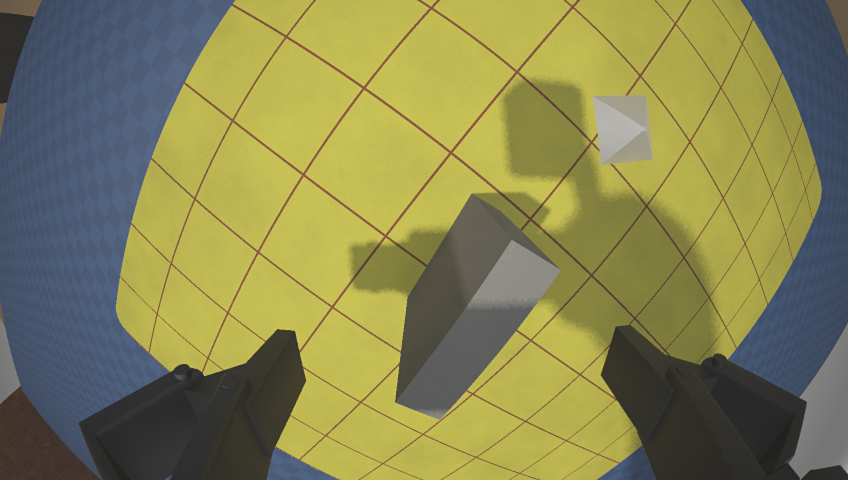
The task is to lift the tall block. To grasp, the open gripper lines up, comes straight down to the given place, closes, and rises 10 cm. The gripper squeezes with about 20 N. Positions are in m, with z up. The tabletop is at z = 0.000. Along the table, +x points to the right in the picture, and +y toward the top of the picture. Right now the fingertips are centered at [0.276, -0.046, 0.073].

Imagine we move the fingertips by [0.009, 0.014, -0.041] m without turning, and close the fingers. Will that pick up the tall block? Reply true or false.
true

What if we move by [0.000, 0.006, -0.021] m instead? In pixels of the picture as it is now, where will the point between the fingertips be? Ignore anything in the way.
[456, 309]

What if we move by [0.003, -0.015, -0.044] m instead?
[456, 326]

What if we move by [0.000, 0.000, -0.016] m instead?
[456, 333]

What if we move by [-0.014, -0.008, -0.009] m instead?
[414, 365]

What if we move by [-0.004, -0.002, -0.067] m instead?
[439, 278]

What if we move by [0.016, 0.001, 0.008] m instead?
[522, 375]

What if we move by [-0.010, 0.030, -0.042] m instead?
[425, 222]

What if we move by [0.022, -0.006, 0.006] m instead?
[538, 388]
